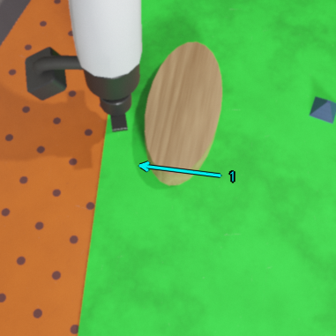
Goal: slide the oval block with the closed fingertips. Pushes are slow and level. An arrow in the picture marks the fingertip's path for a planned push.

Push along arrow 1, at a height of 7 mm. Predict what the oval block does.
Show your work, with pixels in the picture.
The push goes from (219, 175) to (140, 165).
In the picture, it goes mostly left.
The center of mass is at (183, 110).
The push's line passes below the center of mass.
Pushing left, below the center of mass, turns it clockwise.
Answer: It slides, and turns clockwise by about 35° (seen from above).
